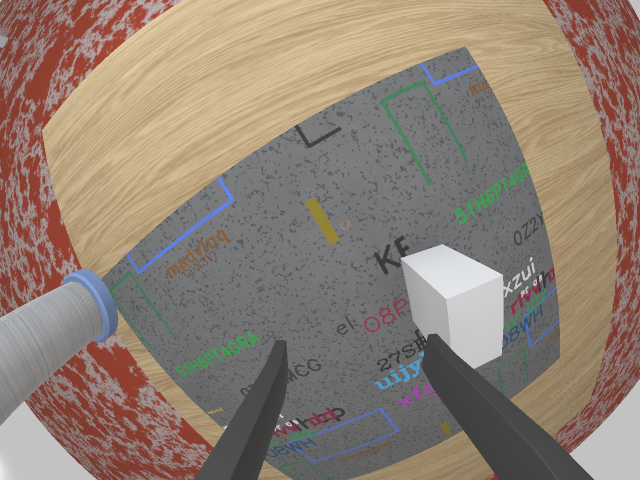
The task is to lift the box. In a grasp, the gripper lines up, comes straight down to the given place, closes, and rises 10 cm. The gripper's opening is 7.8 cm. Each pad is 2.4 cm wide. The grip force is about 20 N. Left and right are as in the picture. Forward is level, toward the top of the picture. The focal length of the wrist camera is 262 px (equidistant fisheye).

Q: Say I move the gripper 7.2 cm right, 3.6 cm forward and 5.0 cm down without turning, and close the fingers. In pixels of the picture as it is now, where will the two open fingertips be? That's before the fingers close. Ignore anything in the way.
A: (397, 267) and (487, 263)

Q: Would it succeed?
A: Yes
